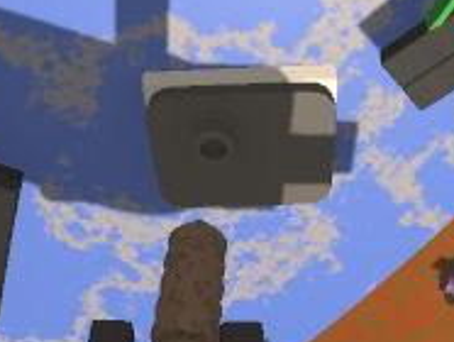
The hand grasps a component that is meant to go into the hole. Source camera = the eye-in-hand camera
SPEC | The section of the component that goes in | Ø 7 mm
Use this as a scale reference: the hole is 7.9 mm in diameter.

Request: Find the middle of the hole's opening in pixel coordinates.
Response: (213, 150)

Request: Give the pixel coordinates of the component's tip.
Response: (199, 229)

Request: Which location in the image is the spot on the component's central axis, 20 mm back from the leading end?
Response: (192, 283)

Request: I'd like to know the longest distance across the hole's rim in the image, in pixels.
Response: 27

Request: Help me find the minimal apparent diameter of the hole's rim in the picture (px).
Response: 21

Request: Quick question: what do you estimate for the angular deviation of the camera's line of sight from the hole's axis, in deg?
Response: 39

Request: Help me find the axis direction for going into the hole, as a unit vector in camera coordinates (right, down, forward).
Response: [0.05, -0.64, 0.77]

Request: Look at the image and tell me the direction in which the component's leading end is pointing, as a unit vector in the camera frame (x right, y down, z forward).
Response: [0.07, -0.56, 0.83]

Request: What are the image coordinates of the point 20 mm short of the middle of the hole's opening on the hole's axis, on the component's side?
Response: (209, 198)

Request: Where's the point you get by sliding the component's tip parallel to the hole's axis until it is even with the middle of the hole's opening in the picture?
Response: (204, 172)

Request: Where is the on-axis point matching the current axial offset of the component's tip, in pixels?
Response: (208, 207)

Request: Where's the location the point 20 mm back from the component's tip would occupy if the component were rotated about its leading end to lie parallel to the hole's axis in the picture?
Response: (194, 289)

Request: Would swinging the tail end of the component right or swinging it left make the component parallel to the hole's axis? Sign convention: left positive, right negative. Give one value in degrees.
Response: -2

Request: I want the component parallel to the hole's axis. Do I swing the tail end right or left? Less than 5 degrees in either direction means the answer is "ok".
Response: ok

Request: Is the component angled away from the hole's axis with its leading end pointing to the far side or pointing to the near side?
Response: far side

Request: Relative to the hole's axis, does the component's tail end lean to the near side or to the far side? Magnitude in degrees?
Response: 6 degrees to the near side

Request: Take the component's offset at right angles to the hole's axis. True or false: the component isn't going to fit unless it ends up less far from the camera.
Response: True

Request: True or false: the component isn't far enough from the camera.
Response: False
